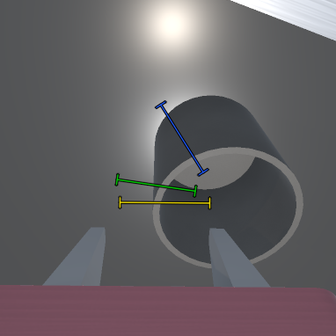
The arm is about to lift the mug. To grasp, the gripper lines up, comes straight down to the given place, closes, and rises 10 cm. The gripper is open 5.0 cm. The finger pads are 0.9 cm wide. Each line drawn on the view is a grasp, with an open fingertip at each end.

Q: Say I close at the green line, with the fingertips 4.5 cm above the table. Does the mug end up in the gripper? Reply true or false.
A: true
